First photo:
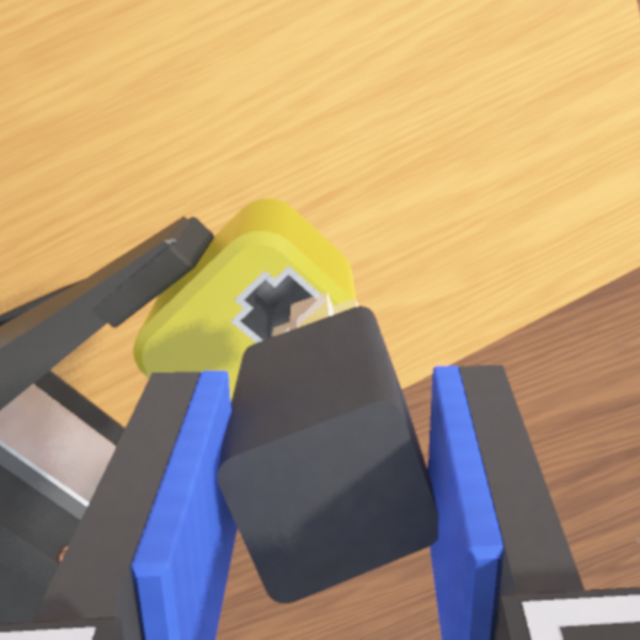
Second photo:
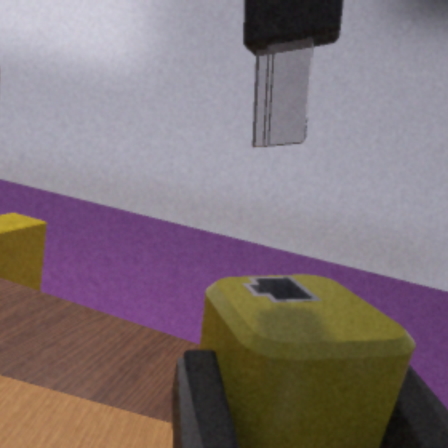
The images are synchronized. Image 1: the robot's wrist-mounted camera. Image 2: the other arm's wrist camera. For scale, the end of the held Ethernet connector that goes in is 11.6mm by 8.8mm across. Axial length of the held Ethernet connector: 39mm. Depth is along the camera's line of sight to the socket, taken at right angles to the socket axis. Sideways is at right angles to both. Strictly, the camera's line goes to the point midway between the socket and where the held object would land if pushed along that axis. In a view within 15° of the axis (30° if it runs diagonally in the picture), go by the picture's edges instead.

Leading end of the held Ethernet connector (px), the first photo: [323, 334]
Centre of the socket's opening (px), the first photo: [278, 310]
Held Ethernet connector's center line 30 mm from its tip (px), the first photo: [329, 445]
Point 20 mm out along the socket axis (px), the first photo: [272, 369]
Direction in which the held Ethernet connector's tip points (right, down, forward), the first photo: [-0.17, -0.17, 0.97]
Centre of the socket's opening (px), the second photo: [282, 288]
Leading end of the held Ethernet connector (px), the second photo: [285, 144]
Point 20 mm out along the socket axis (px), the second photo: [304, 174]
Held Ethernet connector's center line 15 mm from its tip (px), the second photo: [292, 44]
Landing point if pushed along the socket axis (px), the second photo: [263, 272]
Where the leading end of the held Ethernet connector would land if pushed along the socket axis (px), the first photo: [320, 270]

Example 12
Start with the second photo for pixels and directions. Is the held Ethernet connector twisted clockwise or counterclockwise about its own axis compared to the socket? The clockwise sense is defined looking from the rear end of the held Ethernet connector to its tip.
Clockwise

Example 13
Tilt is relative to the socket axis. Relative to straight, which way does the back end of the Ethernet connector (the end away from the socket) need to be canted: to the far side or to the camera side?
Camera side

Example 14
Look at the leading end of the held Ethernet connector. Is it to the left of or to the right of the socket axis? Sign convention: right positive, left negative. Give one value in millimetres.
-4

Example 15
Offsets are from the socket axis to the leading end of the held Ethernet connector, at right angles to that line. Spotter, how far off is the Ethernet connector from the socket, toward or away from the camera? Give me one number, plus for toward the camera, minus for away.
-9 mm

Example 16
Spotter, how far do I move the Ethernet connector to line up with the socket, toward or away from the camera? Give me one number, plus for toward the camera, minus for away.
+9 mm
